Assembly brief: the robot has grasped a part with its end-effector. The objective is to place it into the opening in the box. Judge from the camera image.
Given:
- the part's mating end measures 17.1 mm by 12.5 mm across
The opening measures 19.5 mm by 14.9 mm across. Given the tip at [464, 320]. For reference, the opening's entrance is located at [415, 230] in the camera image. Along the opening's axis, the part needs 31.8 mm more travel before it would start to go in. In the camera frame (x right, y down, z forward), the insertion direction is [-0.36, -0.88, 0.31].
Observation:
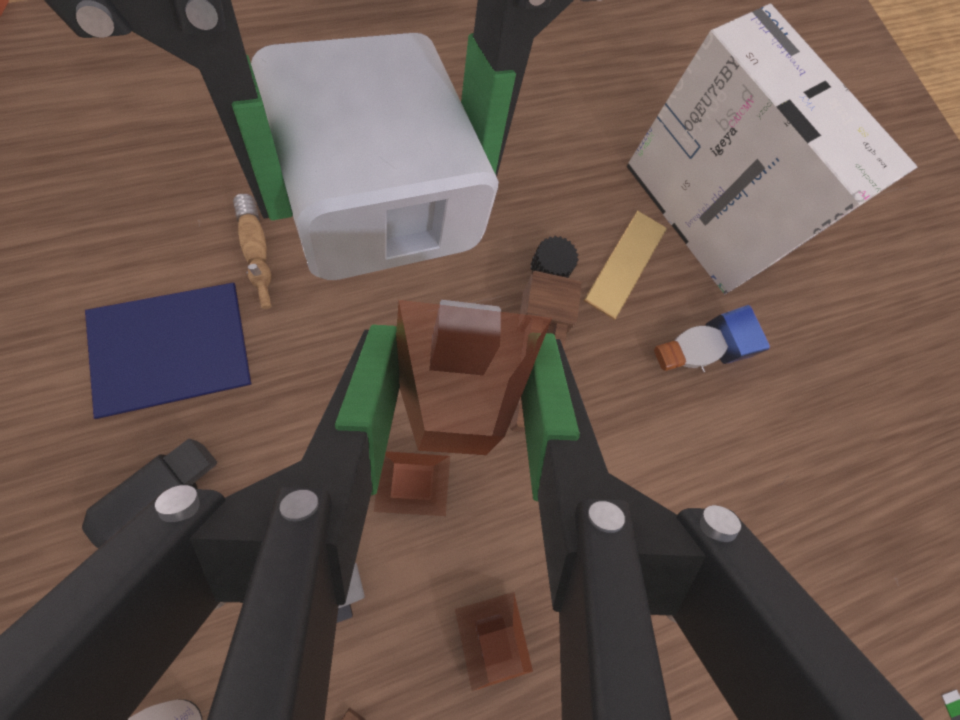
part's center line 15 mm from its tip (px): [461, 385]
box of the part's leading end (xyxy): [433, 299, 498, 338]
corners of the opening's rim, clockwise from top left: [386, 211], [446, 199], [439, 247], [386, 258]
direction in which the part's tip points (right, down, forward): [0.03, -0.92, 0.38]
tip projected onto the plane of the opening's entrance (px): [418, 206]
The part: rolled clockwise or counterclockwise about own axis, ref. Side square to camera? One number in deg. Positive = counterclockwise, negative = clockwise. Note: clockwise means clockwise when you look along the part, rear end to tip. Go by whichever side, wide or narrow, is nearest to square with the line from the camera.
-7.8
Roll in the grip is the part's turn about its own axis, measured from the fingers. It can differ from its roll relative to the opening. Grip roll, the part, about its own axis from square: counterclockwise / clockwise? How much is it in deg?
clockwise, 7.7°
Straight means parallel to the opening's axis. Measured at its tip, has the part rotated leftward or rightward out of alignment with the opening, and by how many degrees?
Rightward, 22.0°
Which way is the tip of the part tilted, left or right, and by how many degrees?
Right, 22.0 degrees
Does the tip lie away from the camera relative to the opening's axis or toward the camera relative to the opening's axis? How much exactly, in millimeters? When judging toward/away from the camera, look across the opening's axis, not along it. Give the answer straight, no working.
toward, 8.8 mm
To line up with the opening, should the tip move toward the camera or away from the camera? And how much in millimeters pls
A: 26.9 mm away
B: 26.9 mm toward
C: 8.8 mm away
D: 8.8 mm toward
C
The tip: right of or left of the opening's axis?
right
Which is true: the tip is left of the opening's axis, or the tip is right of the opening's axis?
right
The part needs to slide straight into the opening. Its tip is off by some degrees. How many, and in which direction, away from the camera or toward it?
6.3 degrees, away from the camera.
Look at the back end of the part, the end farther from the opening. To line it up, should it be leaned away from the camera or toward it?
Away
